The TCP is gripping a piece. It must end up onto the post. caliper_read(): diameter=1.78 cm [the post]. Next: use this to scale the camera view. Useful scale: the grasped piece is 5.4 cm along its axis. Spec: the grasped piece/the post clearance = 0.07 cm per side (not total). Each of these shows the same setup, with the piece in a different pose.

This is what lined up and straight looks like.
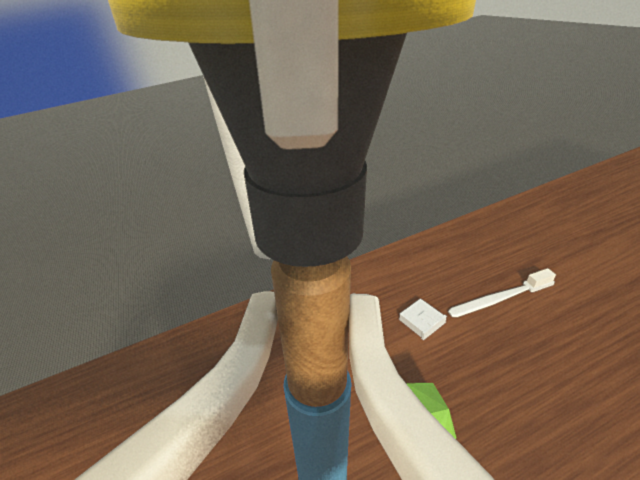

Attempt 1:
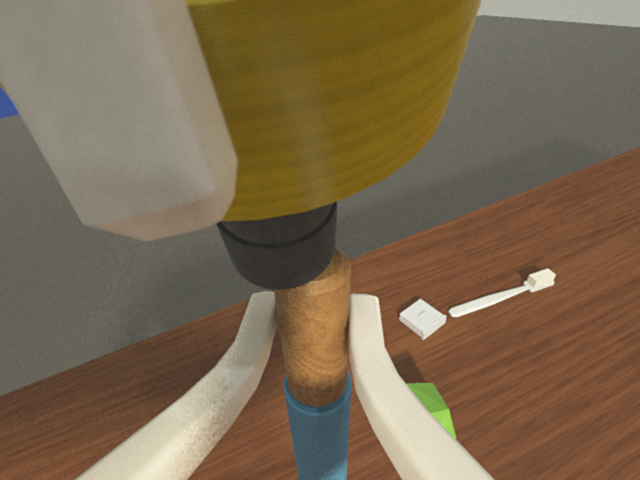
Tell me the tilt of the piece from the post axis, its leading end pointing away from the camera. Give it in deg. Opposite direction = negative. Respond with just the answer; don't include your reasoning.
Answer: 18.4
